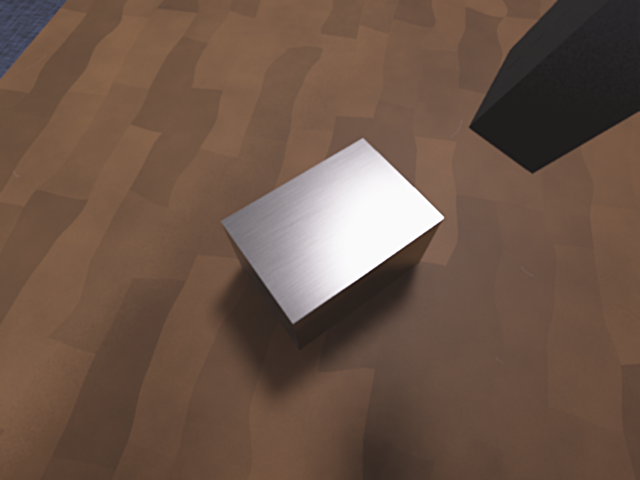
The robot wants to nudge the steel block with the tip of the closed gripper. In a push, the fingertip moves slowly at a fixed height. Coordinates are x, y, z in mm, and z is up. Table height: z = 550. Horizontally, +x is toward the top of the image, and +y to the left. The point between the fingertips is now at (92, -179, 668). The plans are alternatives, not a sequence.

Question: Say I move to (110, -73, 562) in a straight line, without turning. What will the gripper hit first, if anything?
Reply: The steel block

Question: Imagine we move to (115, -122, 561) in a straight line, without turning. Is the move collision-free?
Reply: No.

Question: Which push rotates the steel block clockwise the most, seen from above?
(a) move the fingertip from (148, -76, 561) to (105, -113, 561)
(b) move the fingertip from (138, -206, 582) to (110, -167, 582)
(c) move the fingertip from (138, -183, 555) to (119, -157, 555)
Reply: (b)
